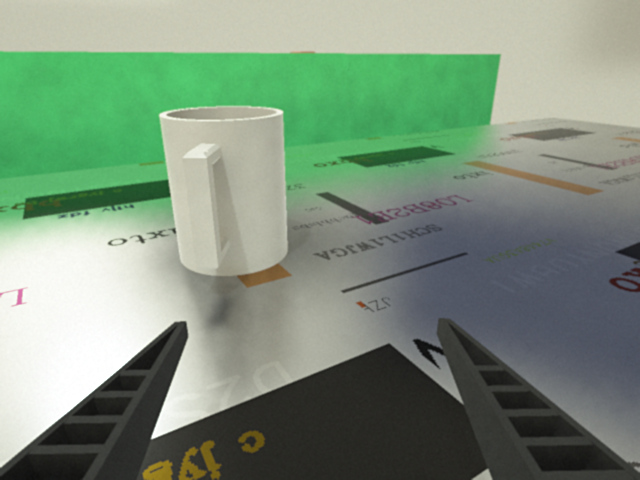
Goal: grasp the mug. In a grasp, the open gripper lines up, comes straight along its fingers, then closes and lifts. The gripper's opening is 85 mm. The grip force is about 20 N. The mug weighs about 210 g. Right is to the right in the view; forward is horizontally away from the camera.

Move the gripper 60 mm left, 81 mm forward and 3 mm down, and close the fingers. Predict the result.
The fingers miss it, and close on air.

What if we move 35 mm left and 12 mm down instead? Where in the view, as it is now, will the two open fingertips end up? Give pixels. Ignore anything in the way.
[92, 357] and [335, 354]

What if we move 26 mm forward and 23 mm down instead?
[213, 338] and [416, 335]
